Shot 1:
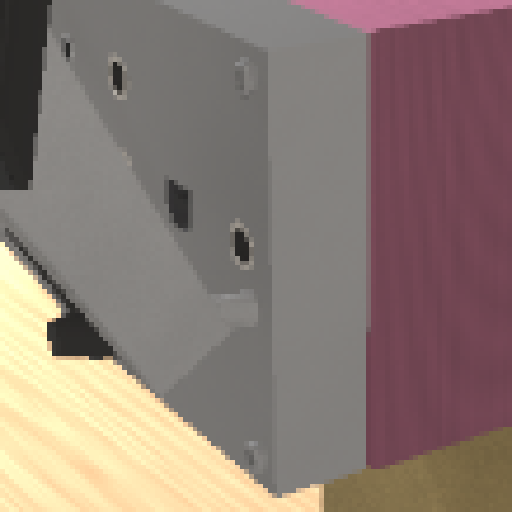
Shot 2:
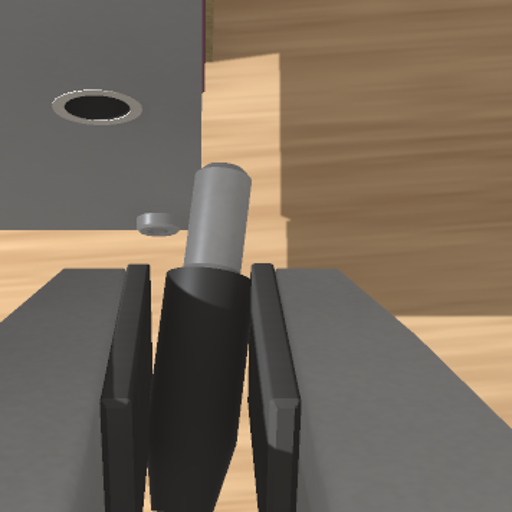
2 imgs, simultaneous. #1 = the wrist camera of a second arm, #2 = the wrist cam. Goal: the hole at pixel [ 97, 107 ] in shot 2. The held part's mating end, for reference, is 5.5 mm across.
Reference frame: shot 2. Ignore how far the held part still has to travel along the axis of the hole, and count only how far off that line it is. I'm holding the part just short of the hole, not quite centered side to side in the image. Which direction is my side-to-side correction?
Leftward.

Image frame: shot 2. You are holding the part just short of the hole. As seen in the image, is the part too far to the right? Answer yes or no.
Yes

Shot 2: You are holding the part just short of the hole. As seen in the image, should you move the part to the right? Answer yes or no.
No

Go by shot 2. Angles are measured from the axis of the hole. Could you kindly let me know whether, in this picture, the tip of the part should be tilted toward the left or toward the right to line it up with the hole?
The tip should be tilted toward the left.

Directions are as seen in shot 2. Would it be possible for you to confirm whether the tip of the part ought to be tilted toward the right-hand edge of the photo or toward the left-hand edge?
It ought to be tilted toward the left-hand edge.

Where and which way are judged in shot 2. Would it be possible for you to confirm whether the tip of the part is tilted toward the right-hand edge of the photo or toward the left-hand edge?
It is tilted toward the right-hand edge.

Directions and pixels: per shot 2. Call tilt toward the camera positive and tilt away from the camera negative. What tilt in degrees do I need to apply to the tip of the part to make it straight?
+2°

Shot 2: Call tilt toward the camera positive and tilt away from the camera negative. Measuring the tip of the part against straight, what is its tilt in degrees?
-2°

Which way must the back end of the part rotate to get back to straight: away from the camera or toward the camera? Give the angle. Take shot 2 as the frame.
Away from the camera, 2°

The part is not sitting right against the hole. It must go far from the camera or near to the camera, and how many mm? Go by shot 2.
Near to the camera, by 5 mm.
